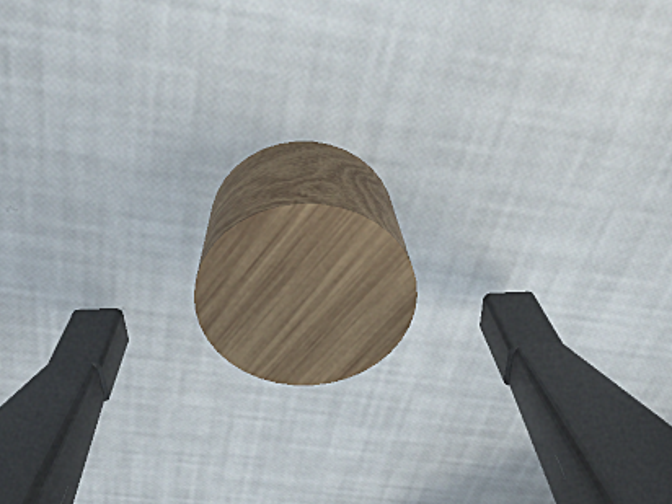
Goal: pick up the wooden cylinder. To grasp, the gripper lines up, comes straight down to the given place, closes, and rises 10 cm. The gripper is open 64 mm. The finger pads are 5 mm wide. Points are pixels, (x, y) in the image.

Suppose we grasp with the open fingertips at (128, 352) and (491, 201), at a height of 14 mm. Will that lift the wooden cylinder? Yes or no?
Yes
